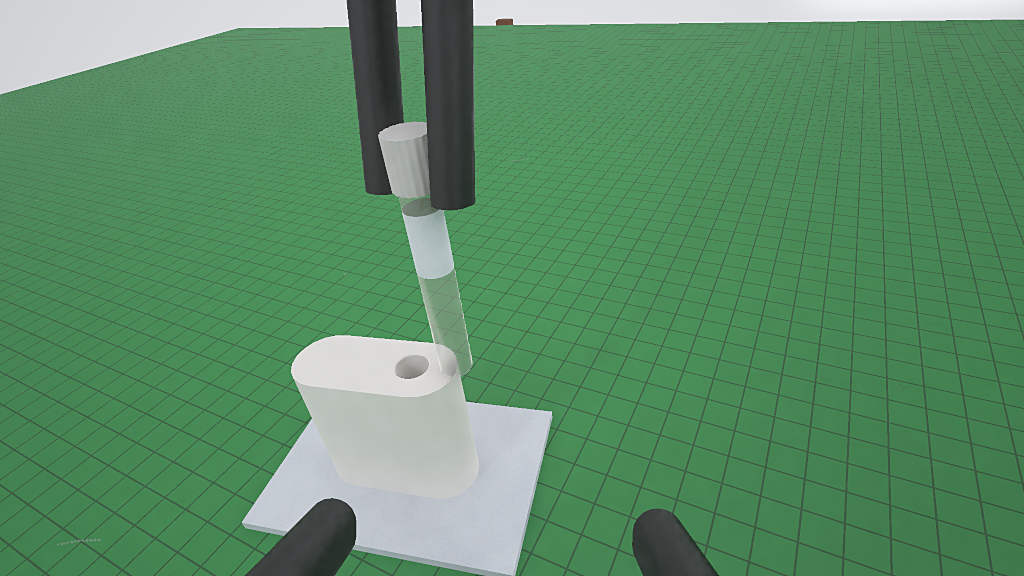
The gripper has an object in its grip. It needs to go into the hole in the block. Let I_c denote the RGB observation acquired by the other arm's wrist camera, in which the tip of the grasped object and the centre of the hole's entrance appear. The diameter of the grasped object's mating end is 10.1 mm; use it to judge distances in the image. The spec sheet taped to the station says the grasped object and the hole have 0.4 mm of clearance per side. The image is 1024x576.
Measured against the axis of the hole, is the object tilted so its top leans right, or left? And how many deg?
0°
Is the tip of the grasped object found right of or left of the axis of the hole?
right
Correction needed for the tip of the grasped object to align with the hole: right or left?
left
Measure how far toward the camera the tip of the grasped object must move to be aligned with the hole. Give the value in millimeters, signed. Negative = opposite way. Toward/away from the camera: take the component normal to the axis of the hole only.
-6.7
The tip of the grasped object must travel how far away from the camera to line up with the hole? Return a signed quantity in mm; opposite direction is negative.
+6.7
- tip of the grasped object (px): (456, 367)
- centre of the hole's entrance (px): (411, 365)
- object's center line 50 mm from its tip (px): (425, 223)
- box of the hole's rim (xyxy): [394, 354, 428, 378]
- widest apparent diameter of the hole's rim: 35 px
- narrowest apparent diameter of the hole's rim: 22 px
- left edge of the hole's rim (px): (394, 370)
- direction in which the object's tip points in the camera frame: [0.10, 0.80, 0.59]
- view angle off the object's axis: 48°
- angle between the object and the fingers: 12°
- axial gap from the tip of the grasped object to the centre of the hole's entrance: 0.7 mm
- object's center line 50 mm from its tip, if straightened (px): (425, 223)
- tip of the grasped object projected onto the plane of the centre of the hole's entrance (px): (457, 368)
